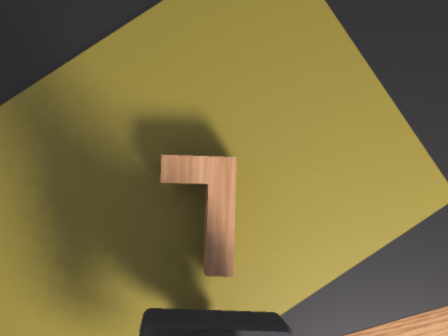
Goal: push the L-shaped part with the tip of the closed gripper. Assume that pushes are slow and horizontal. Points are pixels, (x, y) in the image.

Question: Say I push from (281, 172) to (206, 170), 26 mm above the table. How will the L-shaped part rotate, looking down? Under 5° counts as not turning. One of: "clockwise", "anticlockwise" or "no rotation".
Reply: anticlockwise
